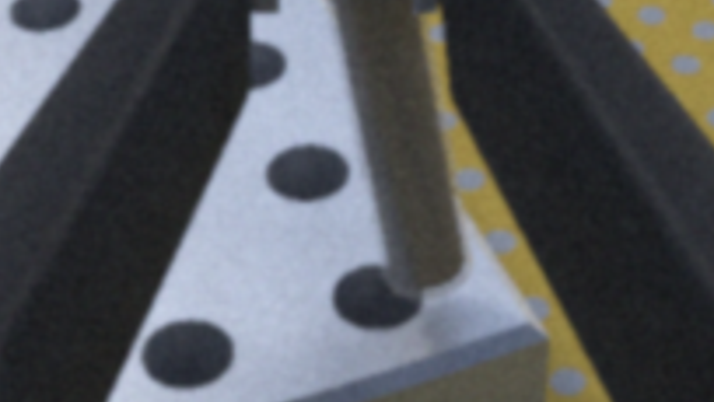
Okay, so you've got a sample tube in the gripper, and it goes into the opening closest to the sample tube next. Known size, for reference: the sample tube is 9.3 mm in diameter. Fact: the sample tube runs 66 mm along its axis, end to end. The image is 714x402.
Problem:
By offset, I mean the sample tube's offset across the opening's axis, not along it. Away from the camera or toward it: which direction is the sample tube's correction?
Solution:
Away from the camera.
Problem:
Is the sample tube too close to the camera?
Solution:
Yes.
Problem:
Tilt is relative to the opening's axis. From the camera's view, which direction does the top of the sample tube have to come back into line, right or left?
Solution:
Right
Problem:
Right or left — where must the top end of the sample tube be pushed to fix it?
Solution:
It must be pushed to the right.
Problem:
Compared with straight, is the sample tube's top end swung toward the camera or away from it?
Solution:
The top end is swung away from the camera.
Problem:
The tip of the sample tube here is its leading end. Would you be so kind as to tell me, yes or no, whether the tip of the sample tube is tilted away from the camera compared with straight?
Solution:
No
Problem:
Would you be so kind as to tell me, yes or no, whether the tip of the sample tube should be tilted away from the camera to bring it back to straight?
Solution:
Yes
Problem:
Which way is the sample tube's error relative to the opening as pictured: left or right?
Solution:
Right
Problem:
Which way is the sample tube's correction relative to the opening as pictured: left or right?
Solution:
Left
